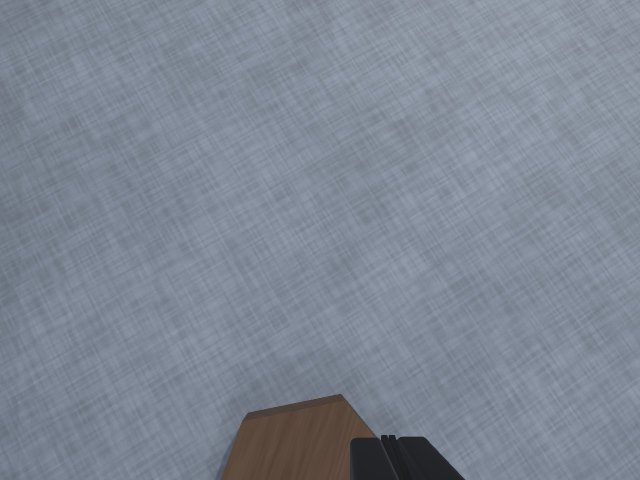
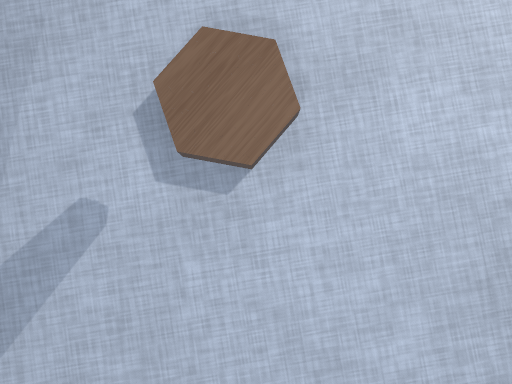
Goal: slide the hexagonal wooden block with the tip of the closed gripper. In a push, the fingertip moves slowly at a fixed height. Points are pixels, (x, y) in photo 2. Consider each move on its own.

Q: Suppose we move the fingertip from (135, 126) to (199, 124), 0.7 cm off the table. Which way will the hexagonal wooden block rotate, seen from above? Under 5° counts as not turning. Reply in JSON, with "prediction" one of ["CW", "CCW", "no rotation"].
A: {"prediction": "CCW"}

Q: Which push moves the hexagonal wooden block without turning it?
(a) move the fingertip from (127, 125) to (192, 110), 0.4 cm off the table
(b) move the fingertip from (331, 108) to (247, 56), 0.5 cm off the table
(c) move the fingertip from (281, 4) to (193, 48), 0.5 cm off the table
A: (a)

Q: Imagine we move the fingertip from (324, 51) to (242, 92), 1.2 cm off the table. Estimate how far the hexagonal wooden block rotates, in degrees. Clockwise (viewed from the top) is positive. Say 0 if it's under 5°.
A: 0

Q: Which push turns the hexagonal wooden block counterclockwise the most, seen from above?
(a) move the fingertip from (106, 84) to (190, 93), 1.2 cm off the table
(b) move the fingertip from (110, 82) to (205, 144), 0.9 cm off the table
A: (b)

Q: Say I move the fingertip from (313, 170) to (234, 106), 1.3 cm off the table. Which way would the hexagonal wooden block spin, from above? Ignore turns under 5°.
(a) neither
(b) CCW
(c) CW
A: a
